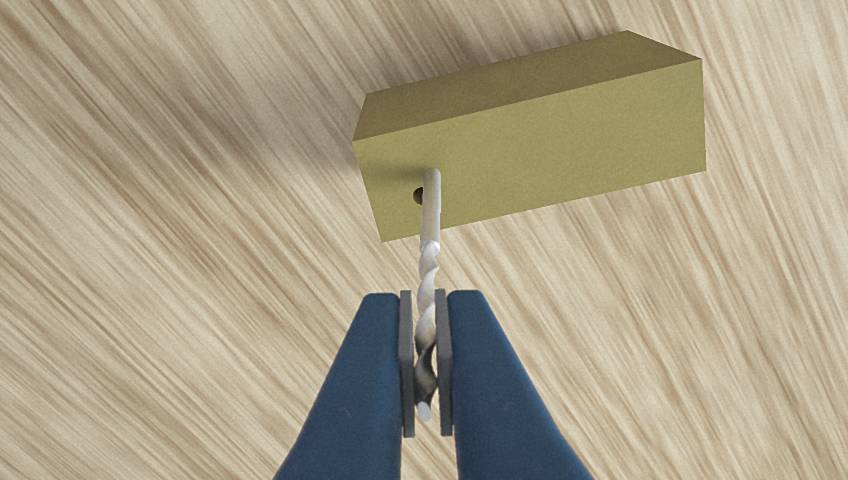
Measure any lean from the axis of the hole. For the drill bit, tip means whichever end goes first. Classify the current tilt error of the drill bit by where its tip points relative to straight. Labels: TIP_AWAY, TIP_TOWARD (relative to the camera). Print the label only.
TIP_TOWARD
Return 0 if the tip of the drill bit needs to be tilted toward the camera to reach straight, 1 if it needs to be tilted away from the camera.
1
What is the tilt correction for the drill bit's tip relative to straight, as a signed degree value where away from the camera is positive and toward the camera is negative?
+6°
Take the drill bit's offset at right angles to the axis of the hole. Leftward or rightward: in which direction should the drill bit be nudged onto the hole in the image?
Leftward
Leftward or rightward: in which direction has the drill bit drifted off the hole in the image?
Rightward
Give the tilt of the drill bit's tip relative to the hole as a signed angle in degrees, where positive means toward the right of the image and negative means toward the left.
+3°
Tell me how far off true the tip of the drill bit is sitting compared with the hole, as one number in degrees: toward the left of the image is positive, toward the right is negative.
-3°
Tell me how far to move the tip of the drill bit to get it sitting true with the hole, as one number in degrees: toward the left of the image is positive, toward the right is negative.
3°
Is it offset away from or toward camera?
Toward
